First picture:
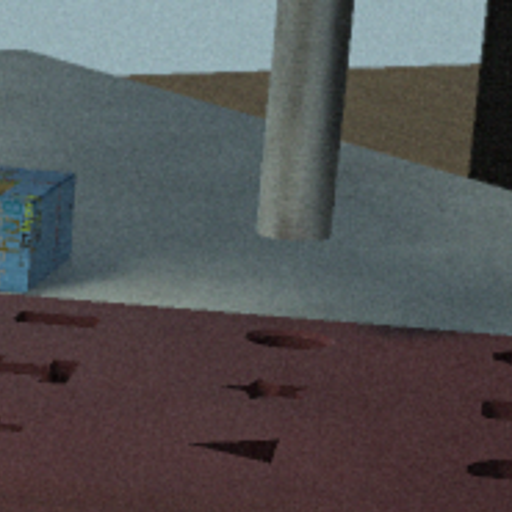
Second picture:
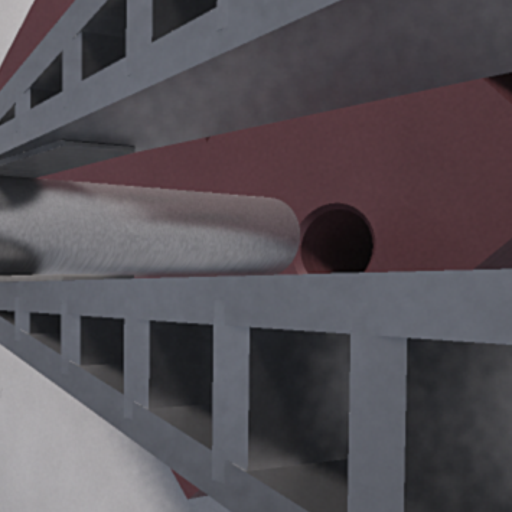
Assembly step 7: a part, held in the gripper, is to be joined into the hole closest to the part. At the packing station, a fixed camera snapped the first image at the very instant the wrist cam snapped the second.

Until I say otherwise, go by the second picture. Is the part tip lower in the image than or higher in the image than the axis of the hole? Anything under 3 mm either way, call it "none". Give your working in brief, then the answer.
Tip at (264, 237), hole at (331, 248)
Gap along the axis ≈ 19.2 mm
Pushed straight in, it lands at (333, 242)
Its miss has a component of 6.2 px up in the image
Scale that way ≈ 5.56 px/mm
Offset = 6.2 / 5.56 = 1.1 mm
Answer: none
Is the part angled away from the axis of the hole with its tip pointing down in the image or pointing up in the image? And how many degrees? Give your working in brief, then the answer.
Tip at (264, 237)
50 mm back along its center line: (25, 228)
If it were straight, that would be at (25, 223)
The difference has a component of 4.5 px down in the image
At about 7.44 px/mm, that's 4.5 / 7.44 = 0.6 mm
Its tail end leans asin(0.6 / 50) = 1° that way, so its tip points up in the image
Answer: up, 1°
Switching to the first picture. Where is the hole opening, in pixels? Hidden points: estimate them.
(289, 338)
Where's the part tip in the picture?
(293, 234)
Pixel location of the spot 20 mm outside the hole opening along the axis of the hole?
(299, 229)
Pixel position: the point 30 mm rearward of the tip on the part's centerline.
(309, 64)
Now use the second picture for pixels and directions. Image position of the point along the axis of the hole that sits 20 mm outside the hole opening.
(260, 244)
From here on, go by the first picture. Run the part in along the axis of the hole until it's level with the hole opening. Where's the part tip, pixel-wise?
(284, 339)
